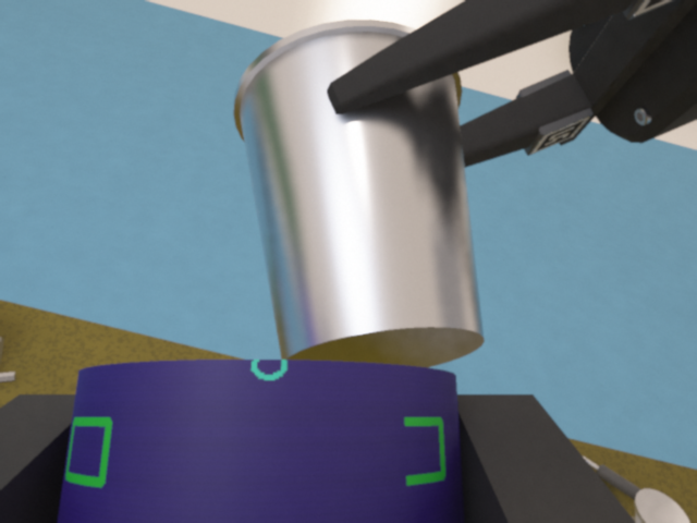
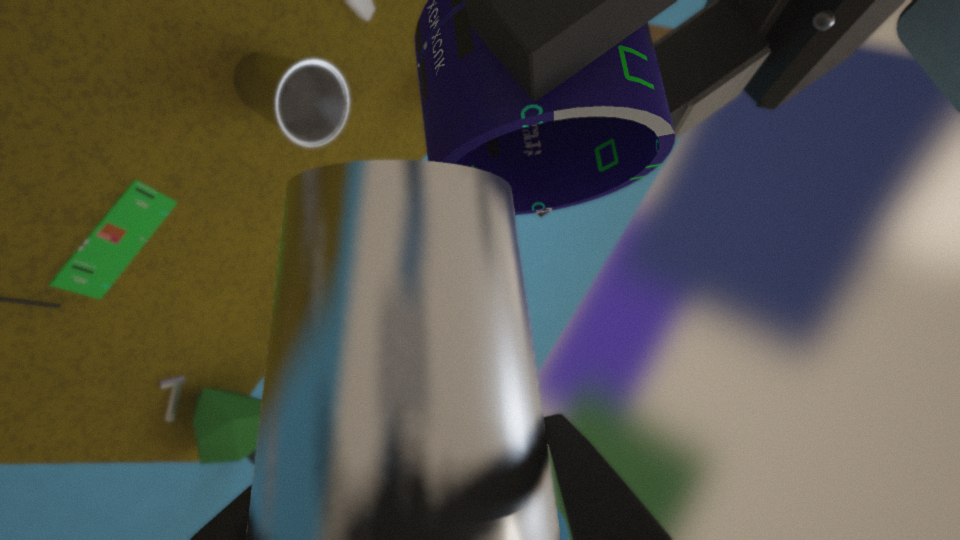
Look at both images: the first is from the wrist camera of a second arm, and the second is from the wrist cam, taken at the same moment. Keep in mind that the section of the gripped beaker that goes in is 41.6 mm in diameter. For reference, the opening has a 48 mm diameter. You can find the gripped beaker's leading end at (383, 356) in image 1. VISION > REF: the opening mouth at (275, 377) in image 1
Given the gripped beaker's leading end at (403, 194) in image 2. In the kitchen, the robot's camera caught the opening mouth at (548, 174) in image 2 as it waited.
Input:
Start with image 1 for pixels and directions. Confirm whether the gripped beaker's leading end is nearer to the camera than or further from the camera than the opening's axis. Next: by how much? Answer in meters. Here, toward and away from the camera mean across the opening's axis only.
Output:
0.029 m further
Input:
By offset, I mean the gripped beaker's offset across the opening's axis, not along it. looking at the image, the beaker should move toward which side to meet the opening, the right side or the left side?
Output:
the left side
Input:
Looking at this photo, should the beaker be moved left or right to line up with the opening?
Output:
It should be moved left.
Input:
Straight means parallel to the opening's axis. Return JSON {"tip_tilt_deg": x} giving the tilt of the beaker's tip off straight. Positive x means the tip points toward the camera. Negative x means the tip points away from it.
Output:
{"tip_tilt_deg": 6.8}
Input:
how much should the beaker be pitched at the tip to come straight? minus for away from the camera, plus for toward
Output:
-6.8°
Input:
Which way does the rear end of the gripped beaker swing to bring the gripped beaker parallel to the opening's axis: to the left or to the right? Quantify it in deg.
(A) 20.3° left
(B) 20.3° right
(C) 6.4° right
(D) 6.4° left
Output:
C
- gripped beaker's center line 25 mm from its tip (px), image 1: (367, 247)
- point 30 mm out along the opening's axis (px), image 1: (281, 195)
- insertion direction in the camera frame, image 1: [0.00, 0.96, -0.29]
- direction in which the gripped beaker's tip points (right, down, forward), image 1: [0.11, 0.91, -0.40]
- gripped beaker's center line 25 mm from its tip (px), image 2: (406, 324)
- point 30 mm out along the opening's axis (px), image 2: (571, 303)
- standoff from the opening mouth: 0.006 m
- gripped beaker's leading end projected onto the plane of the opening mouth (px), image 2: (400, 165)
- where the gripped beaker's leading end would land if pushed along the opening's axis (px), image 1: (383, 387)
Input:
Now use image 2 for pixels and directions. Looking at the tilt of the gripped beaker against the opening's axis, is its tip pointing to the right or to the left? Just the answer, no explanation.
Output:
right
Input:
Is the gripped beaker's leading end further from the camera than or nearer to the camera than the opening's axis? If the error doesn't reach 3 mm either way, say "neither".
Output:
nearer
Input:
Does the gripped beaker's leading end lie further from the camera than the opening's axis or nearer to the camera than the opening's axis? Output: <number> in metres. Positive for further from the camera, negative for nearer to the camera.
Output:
-0.016
